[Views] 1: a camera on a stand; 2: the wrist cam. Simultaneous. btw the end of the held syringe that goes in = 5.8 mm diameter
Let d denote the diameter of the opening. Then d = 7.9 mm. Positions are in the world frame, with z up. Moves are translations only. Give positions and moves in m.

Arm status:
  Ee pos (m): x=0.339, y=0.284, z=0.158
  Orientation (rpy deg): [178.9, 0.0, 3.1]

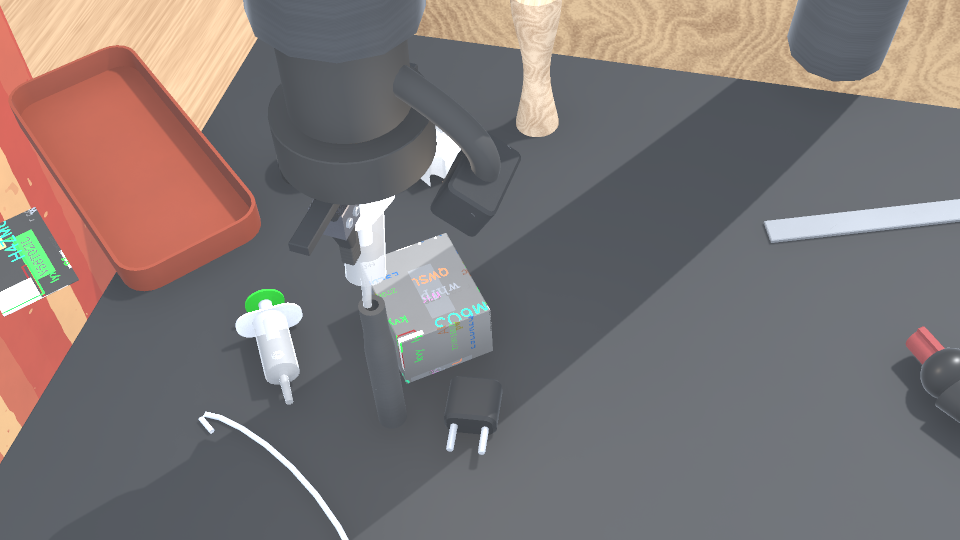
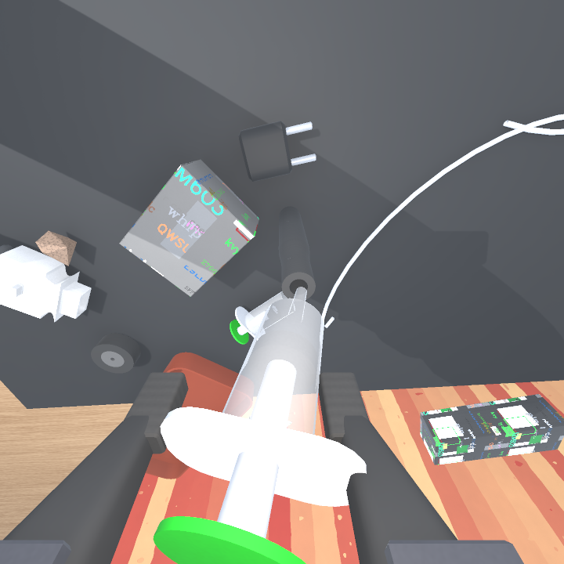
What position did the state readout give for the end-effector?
x=0.339, y=0.284, z=0.158

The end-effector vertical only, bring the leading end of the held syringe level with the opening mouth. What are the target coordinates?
x=0.339, y=0.284, z=0.157

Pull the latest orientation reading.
[178.9, 0.0, 3.1]
